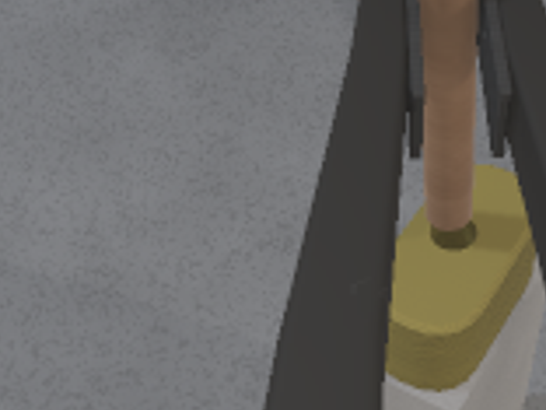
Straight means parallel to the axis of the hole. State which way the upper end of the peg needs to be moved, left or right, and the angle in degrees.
Right, 2 degrees

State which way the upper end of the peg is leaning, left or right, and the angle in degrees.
Left, 2 degrees

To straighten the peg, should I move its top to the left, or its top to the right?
Top to the right

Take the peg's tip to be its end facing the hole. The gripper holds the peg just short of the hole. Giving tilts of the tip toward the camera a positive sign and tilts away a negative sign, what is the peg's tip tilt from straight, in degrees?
-6°

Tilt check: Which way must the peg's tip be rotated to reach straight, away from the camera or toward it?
The tip must be rotated 6° toward the camera.

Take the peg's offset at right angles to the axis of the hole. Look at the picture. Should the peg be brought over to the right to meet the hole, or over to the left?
right

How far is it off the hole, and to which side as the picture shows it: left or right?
1.4 mm to the left

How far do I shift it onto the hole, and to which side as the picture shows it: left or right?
1.4 mm to the right
